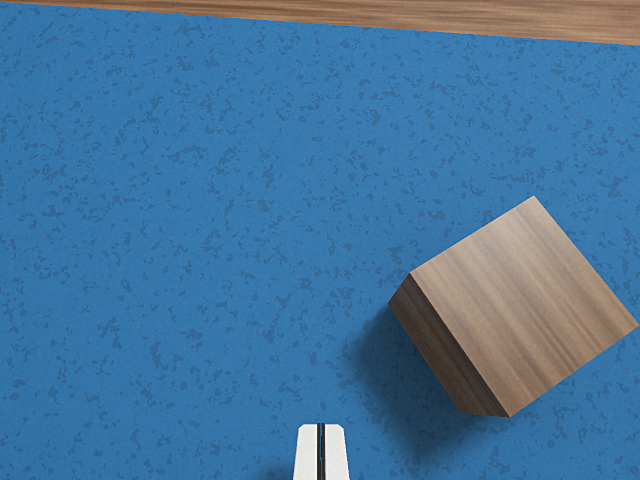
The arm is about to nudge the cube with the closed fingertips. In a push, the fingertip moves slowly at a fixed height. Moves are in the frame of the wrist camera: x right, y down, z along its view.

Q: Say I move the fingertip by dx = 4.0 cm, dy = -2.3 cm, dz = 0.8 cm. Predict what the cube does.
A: It slides along with almost no turn.
